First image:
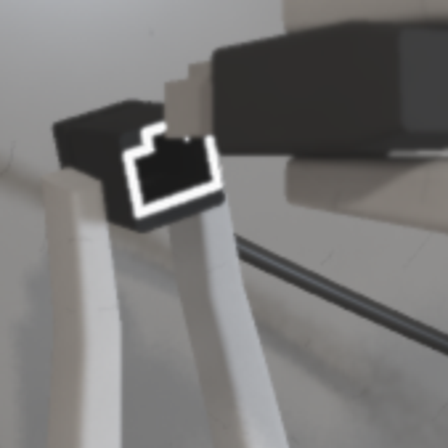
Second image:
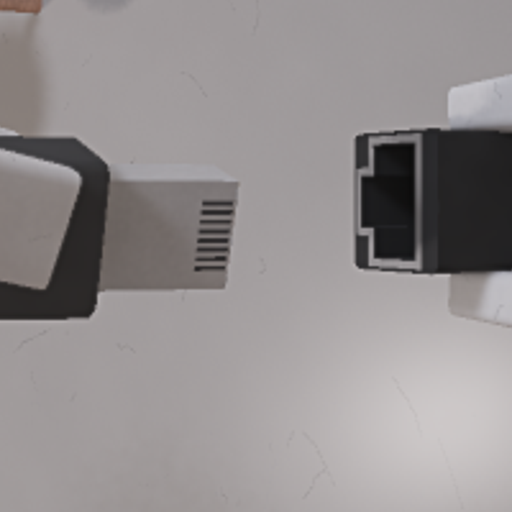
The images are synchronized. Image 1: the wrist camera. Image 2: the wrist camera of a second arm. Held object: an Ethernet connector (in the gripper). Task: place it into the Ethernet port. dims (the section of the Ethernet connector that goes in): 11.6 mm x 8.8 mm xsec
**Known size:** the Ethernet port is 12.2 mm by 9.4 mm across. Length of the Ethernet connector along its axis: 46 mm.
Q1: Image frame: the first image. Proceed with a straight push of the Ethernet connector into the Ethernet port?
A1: No. Swing the Ethernet connector's rear end 6° down in the image and 2° away from the camera, pivoting on its tip. Twist it 16° counterclockwise, as seen from its rear end. Shift the Ethernet connector 0.81 cm down in the image and 0.64 cm away from the camera. Then push it straight in.

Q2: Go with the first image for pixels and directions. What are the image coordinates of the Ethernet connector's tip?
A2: (204, 110)

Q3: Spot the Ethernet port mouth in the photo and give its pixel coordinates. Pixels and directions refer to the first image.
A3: (174, 170)

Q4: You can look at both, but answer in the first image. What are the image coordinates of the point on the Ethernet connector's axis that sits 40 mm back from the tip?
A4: (411, 86)

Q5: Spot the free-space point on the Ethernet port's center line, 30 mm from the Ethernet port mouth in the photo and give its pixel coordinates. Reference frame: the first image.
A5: (301, 197)

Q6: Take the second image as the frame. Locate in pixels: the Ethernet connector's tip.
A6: (220, 226)

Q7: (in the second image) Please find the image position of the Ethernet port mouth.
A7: (394, 201)

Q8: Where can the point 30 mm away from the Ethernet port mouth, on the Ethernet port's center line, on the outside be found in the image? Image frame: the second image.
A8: (145, 202)

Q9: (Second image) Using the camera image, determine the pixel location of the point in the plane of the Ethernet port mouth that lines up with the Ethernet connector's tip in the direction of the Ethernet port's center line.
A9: (338, 224)

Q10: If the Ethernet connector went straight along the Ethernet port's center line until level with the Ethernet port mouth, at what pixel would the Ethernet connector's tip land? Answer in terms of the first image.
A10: (143, 103)
